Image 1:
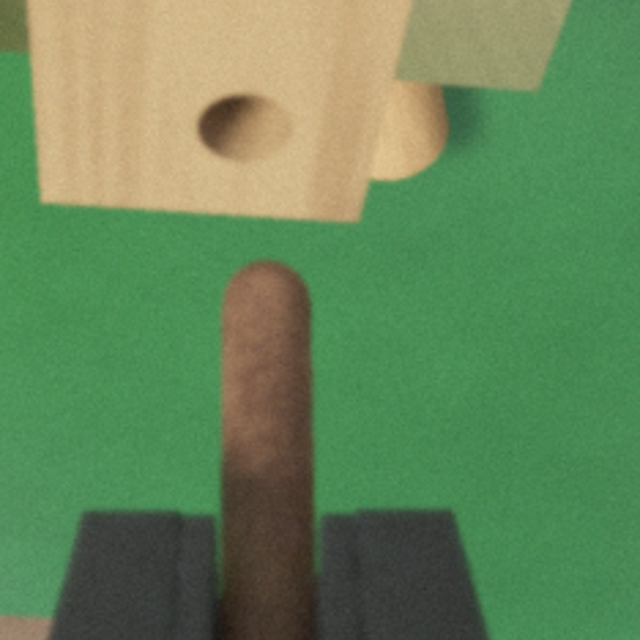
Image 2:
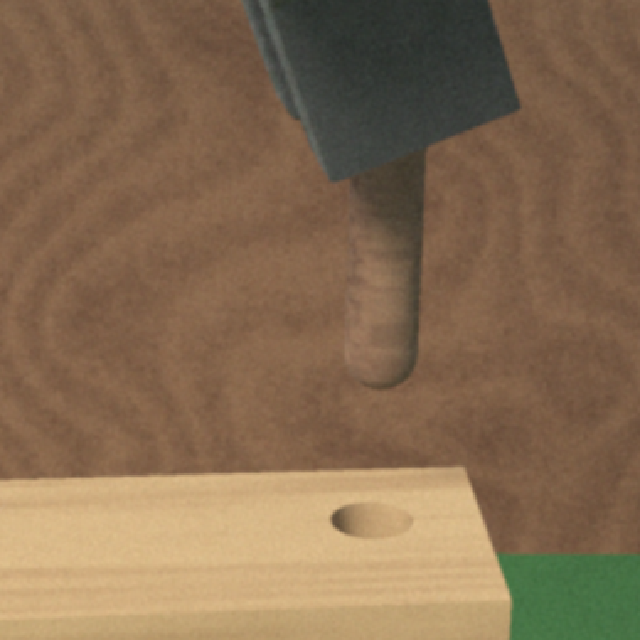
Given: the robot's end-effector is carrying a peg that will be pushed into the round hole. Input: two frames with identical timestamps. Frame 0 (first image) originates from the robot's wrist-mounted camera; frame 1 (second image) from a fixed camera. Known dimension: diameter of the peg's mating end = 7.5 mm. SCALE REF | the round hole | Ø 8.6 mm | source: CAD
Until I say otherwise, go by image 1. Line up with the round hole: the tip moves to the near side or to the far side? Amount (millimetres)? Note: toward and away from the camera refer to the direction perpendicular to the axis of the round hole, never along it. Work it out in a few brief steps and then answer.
Image 1: tip at (266, 269), round hole at (245, 128)
Image 2: tip at (380, 385), round hole at (371, 520)
Let g be the gap along the axis, d the offset away from image 1's camera, and s the offset to the right in image 1
s ≈ 1.9 mm
In image 1 it looks 11.3 mm out along the axis: 0.74 g + 0.67 d - 0.01 s = 11.3
In image 2 it looks 0.4 mm across the axis (right is positive): 0.97 d - 0.24 s = 0.4
Solving: g = 14.5 mm, d = 0.9 mm
Answer: near side, 0.9 mm
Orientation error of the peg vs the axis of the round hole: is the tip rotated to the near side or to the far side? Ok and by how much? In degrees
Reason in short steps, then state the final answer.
If it were straight, the peg would be seen about 53° from end-on
It's seen about 53° from end-on
Its tail end leans 53 - 53 = 0°
Answer: 0°
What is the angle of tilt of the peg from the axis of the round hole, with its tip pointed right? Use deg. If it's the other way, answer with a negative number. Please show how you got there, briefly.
Tip at (266, 269)
30 mm back along its center line: (268, 589)
If it were straight, that would be at (268, 589)
The difference has a component of 0.0 px left
At about 12.93 px/mm, that's 0.0 / 12.93 = 0.0 mm
Its tail end leans asin(0.0 / 30) = 0° that way
Answer: 0
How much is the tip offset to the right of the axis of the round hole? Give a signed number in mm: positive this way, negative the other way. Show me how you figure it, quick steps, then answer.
Tip at (266, 269), round hole at (245, 128)
Gap along the axis ≈ 14.5 mm
Pushed straight in, it lands at (265, 135)
Its miss has a component of 20.8 px right
Scale that way ≈ 11.23 px/mm
Offset = 20.8 / 11.23 = 1.9 mm
Answer: 1.9
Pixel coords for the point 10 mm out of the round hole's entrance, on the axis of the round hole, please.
(244, 220)
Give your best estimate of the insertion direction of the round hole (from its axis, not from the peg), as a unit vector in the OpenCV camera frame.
[-0.01, -0.92, 0.39]
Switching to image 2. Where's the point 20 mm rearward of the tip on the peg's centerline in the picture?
(386, 204)
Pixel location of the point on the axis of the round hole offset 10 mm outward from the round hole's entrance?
(374, 433)
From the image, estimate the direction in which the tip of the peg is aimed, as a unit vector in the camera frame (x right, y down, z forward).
[-0.06, 0.91, 0.40]
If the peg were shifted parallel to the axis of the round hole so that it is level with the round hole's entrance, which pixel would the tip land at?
(375, 511)
